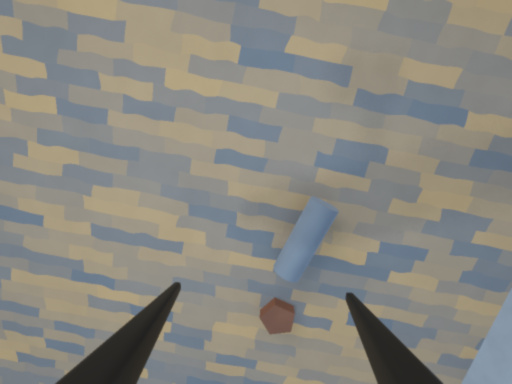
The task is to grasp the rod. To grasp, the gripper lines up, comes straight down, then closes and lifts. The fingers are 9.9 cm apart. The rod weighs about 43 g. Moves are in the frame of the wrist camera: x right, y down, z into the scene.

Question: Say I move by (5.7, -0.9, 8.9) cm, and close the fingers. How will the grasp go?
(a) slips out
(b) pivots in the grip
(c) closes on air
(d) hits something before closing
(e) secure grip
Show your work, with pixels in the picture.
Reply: Open fingertips: (267, 241) and (371, 247)
Their height above the table: 1.1 cm
Way in: clear.
The fingers overlap it by 1.7 cm from their tips.
Width at the pads: 2.9 cm
Once gripped, the pads press on it about 15° from head-on.
Weight: about 43 g
Center of mass: (304, 239), 0.6 cm horizontally from the middle of where it's gripped
The pads can hold that.
Answer: e

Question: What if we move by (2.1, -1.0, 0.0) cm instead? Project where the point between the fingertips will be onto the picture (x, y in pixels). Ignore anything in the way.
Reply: (297, 274)

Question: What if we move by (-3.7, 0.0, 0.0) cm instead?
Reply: (200, 290)

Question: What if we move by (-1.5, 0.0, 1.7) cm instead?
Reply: (238, 281)

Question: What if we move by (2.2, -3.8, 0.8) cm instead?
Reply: (296, 225)

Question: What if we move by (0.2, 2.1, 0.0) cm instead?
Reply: (264, 326)

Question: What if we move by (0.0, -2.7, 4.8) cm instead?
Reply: (260, 233)

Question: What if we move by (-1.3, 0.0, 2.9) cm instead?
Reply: (243, 274)
